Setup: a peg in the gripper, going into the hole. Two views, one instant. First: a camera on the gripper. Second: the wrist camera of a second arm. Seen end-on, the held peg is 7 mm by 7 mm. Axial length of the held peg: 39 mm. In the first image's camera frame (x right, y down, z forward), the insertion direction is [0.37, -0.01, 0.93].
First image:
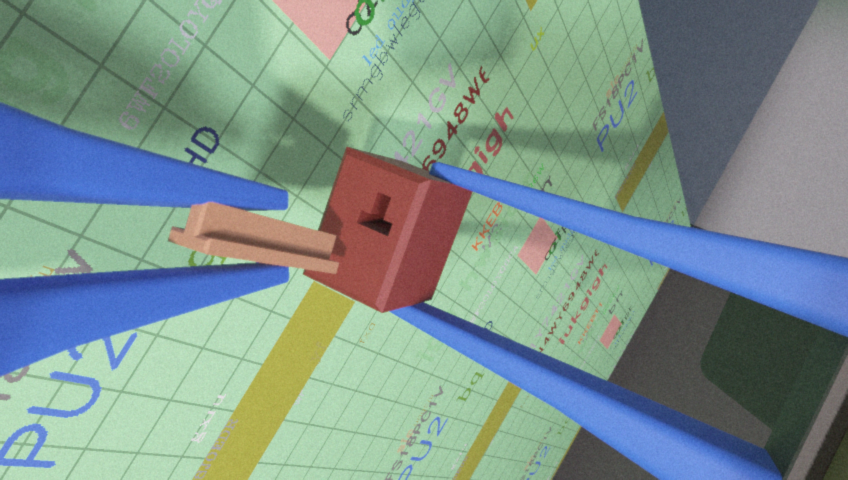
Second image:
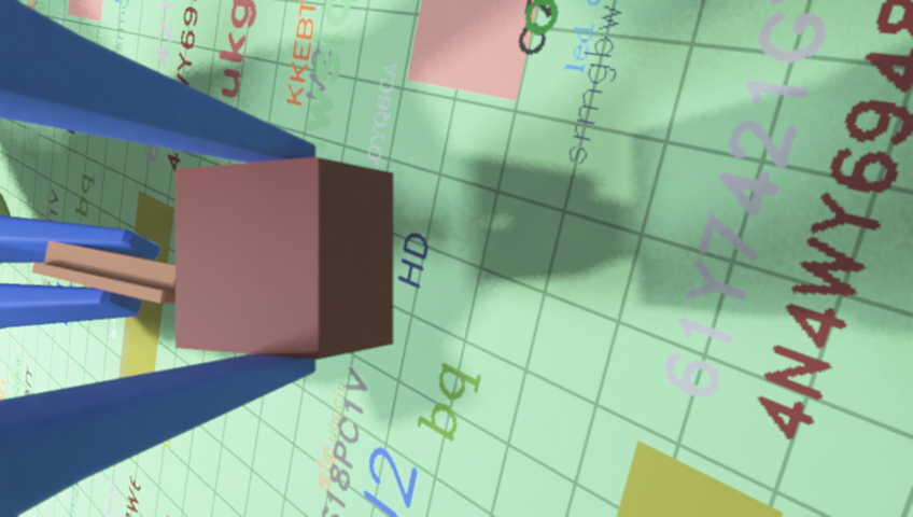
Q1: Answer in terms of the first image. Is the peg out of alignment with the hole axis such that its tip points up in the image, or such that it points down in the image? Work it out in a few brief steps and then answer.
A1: Tip at [326, 251]
30 mm back along its center line: [233, 231]
If it were straight, that would be at [226, 257]
The difference has a component of 25.5 px up in the image
At about 6.64 px/mm, that's 25.5 / 6.64 = 3.8 mm
Its rear end leans asin(3.8 / 30) = 7° that way, so its tip points down in the image
Answer: Down
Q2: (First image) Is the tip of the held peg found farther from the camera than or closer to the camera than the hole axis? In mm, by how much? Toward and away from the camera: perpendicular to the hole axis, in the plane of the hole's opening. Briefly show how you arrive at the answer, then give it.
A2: The first image: tip at [326, 251], hole at [378, 212]
The second image: tip at [181, 286], hole at [205, 231]
Let g be the gap along the axis, d the offset away from the first image's camera, and s the offset downward in the first image
s ≈ 7.9 mm
In the first image it looks 9.5 mm out along the axis: 0.43 g + 0.9 d - 0.06 s = 9.5
In the second image it looks 4.6 mm out along the axis: 0.69 g - 0.66 d + 0.3 s = 4.6
Solving: g = 9.5 mm, d = 6.5 mm
Answer: Farther, 6.5 mm
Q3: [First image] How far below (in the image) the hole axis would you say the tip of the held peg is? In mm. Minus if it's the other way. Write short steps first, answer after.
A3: Tip at [326, 251], hole at [378, 212]
Gap along the axis ≈ 9.5 mm
Pushed straight in, it lands at [349, 250]
Its miss has a component of 38.4 px down in the image
Scale that way ≈ 4.87 px/mm
Offset = 38.4 / 4.87 = 7.9 mm
Answer: 7.9
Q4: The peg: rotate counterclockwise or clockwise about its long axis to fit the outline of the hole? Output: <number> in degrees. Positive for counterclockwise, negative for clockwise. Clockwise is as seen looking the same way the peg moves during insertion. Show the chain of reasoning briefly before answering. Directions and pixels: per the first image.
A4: Across its tip, its midline runs from [322, 266] to [331, 236]
Matched to the hole, that would run from [320, 266] to [332, 237]
So it's rolled about 7° counterclockwise
Answer: -7
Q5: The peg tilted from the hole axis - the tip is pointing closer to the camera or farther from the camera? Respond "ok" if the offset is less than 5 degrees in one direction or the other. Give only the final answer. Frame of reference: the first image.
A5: ok
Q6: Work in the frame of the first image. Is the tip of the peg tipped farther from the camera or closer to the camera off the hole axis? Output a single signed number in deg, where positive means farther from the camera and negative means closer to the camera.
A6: 2
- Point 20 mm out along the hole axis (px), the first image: [329, 208]
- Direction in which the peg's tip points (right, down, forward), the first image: [0.33, 0.12, 0.94]
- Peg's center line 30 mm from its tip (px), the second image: [78, 263]
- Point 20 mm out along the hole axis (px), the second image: [127, 233]
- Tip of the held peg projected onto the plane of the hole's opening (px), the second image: [219, 287]
